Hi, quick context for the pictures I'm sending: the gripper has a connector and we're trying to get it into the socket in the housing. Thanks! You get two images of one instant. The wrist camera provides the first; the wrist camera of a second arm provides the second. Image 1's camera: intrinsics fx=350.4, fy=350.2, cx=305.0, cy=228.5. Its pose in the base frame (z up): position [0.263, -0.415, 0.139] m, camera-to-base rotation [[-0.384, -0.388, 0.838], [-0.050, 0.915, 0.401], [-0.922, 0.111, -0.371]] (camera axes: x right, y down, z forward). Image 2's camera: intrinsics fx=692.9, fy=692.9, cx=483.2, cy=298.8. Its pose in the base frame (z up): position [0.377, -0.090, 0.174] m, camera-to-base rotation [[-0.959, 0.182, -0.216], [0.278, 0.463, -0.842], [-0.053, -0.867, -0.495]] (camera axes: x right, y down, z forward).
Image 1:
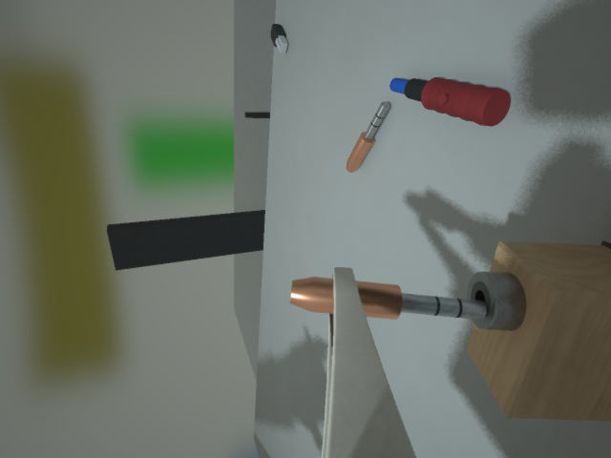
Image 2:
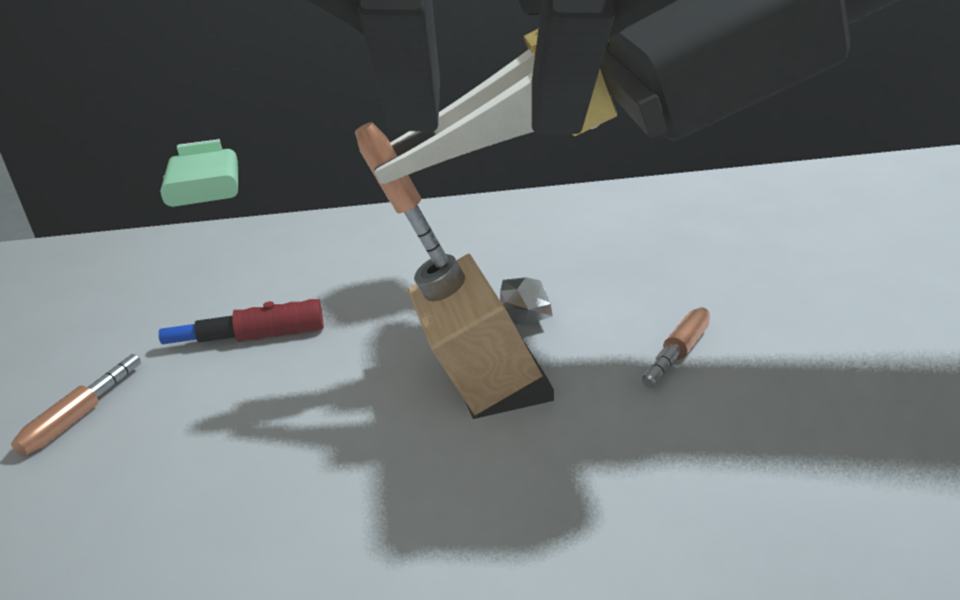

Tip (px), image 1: [483, 310]
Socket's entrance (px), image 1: [480, 300]
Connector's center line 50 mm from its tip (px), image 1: [336, 296]
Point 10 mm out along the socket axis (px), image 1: [451, 298]
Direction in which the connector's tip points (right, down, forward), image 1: [0.99, 0.11, 0.05]
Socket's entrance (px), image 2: [434, 268]
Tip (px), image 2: [443, 264]
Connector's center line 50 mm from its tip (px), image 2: [383, 161]
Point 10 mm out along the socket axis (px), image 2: [423, 250]
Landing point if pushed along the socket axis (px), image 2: [443, 265]
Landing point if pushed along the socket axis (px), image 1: [484, 310]
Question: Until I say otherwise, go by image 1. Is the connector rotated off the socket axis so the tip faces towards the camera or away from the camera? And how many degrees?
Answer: Away, 2.5°
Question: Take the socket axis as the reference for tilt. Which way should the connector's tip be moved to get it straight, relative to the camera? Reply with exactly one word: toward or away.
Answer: toward
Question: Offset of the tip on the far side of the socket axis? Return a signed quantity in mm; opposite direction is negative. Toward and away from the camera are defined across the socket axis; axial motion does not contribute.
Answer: -2.6
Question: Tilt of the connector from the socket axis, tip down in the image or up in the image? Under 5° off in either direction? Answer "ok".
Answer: ok
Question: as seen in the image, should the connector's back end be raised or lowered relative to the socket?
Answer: it should be lowered.
